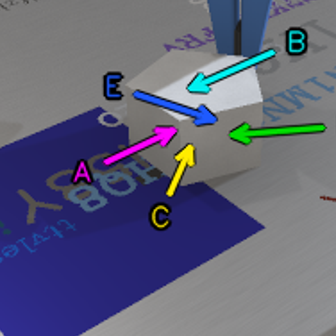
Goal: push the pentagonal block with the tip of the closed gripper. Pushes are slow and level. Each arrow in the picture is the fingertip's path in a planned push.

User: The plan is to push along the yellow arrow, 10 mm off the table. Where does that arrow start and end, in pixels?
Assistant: From (169, 193) to (190, 147)

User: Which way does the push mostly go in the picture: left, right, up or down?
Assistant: up

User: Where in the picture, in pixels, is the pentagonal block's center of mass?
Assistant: (199, 113)

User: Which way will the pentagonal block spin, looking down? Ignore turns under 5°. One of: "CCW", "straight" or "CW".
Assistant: straight
